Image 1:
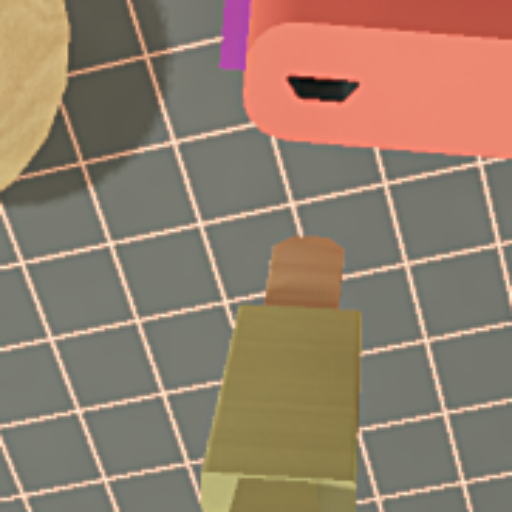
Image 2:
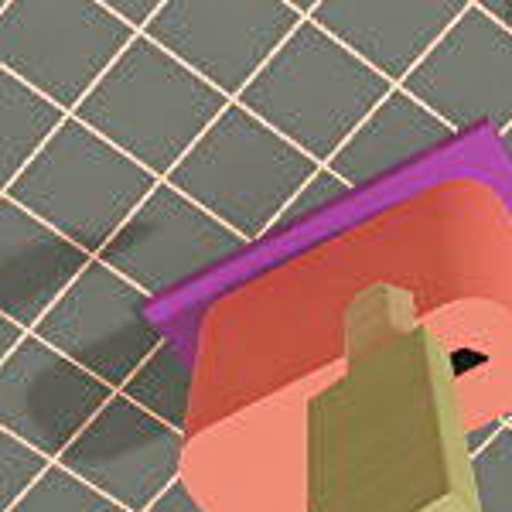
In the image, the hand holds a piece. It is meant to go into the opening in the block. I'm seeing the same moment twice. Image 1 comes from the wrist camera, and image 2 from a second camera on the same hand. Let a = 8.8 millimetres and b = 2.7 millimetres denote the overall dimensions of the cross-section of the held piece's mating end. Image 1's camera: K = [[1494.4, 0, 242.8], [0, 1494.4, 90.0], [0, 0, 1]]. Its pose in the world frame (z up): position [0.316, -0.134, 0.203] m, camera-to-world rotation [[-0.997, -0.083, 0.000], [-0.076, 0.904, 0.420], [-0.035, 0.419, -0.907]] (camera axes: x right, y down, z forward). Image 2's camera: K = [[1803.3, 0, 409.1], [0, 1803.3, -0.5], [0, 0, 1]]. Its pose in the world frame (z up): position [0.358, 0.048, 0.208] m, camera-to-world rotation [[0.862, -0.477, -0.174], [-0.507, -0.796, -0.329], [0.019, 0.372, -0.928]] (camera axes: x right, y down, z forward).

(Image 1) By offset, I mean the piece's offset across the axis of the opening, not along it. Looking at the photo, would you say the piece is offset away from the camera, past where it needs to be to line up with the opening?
Yes
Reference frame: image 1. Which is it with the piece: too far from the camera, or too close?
Too far from the camera, 17.2 mm.
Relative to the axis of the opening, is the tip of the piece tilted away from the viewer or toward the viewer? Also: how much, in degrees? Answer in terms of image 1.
Toward, 1 degree
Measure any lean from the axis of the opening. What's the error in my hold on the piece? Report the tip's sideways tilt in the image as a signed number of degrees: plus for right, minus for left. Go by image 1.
4°
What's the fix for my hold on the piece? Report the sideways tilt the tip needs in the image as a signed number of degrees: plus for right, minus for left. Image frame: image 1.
-4°
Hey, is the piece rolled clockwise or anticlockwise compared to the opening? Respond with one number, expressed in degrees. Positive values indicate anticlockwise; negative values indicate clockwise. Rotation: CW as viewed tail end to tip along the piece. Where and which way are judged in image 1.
+5
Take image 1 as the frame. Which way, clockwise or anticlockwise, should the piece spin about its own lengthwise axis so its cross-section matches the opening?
Clockwise
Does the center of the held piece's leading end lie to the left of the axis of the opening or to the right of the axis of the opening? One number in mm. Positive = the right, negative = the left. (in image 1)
-1.8
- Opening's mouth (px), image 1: (322, 89)
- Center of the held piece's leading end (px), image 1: (310, 241)
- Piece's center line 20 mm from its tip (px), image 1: (298, 334)
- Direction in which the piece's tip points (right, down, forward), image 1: [0.11, -0.44, 0.89]
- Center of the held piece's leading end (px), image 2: (370, 292)
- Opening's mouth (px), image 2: (449, 367)
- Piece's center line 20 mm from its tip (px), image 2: (379, 389)
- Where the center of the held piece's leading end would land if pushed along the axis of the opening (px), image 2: (370, 254)
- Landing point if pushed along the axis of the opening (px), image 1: (310, 209)
